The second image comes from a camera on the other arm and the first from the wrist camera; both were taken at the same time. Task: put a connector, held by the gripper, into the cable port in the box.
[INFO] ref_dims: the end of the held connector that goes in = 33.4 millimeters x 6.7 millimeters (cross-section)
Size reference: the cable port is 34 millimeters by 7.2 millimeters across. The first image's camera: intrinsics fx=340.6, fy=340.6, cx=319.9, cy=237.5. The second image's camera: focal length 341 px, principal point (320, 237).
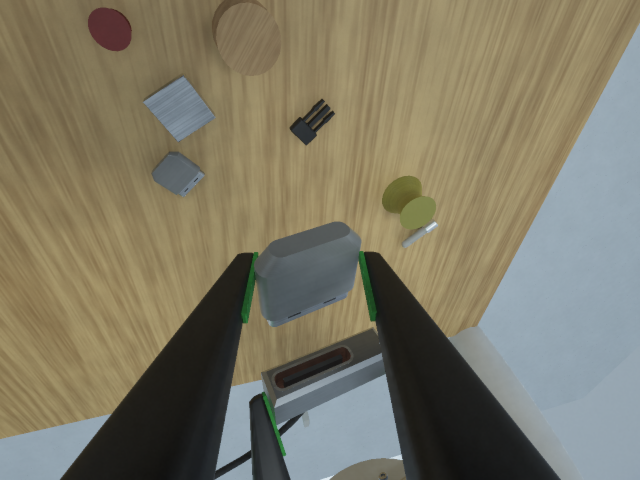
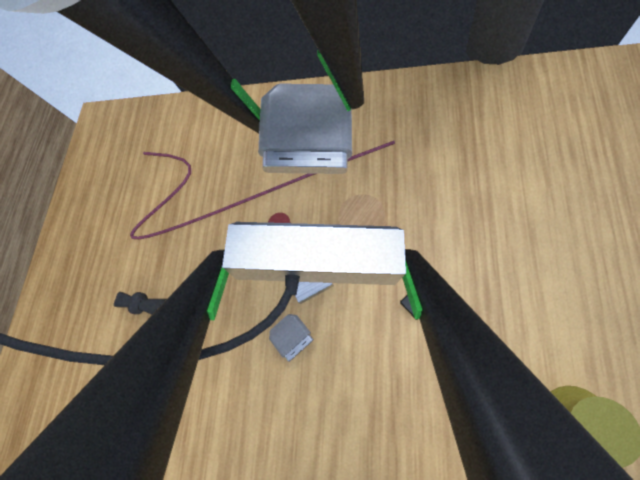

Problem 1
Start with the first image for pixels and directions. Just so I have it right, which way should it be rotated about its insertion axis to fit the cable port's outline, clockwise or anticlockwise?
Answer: Clockwise
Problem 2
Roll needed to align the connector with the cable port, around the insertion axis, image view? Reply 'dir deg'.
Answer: cw 2
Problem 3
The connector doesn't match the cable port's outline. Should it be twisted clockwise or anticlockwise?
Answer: clockwise
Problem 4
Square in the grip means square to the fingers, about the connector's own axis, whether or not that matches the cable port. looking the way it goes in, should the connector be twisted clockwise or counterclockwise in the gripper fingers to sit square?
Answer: clockwise
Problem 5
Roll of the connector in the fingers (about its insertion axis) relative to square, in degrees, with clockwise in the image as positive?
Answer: -26°
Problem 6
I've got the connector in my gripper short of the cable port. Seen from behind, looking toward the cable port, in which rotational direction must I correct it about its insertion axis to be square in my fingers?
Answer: Clockwise
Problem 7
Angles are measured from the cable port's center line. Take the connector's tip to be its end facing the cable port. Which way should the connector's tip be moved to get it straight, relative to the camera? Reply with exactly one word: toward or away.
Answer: toward
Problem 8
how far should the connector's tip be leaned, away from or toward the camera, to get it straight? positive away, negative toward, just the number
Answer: -7°
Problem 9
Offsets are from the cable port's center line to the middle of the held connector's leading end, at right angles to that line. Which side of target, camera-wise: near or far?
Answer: Far.
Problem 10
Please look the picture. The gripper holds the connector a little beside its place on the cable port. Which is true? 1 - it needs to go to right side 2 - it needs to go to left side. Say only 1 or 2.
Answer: 1
